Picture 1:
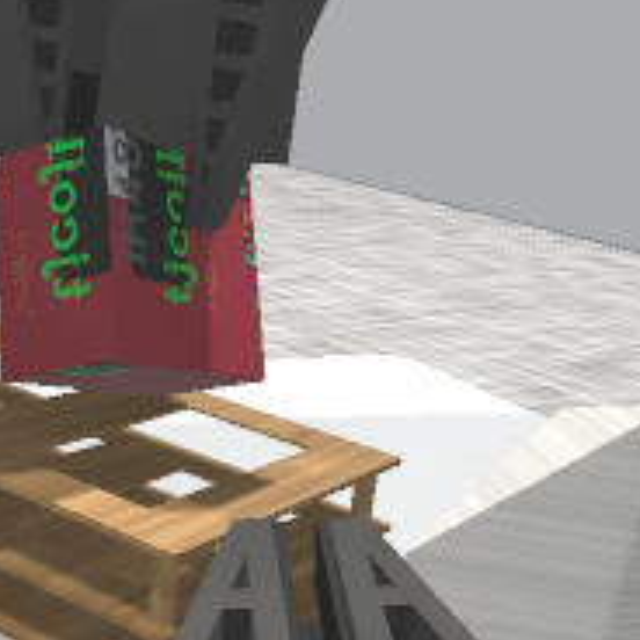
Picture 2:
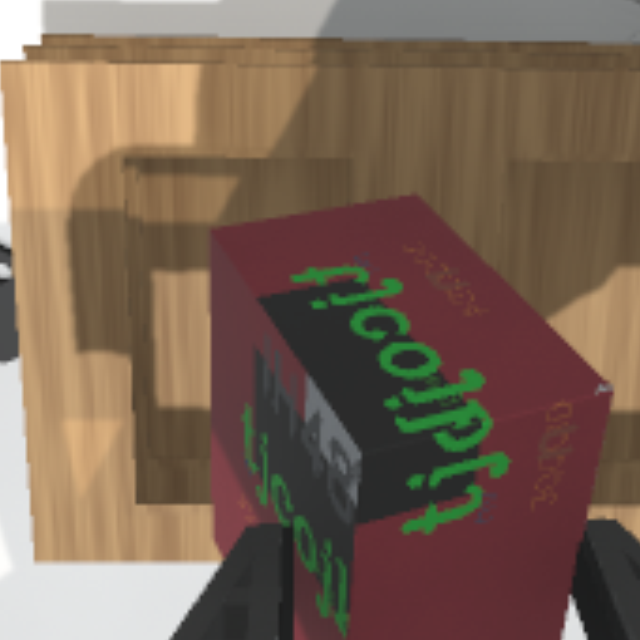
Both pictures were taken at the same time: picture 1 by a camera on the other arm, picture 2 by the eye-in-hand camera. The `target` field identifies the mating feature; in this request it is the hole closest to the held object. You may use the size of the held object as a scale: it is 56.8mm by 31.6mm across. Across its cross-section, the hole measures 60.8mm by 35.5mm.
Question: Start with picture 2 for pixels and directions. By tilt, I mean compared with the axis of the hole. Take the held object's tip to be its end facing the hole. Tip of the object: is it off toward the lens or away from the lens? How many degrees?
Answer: Toward the lens, 12°
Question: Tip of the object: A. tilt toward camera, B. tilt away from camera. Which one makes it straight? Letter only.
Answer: B
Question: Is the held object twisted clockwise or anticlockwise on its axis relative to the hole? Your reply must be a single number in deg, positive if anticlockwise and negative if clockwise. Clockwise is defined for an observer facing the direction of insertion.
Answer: 1
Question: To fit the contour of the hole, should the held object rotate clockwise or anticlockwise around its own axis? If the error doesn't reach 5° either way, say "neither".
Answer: neither
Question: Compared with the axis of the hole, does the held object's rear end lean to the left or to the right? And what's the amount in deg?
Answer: 23° right
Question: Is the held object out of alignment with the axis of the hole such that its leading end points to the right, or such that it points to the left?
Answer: left
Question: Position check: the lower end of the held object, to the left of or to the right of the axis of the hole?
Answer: right
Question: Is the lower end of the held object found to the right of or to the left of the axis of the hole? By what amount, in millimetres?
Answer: 11.2 mm right
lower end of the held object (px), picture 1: (139, 381)
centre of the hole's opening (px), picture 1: (171, 447)
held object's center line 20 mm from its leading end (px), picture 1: (134, 293)
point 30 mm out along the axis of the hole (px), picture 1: (188, 316)
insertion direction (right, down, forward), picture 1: [-0.12, 0.98, 0.17]
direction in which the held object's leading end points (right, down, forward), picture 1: [0.07, 0.97, -0.24]
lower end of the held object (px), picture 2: (308, 372)
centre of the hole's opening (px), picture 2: (239, 341)
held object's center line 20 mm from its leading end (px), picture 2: (363, 453)
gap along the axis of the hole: 12.3 mm
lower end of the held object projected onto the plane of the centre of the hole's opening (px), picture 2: (308, 342)
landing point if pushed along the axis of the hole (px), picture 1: (133, 433)
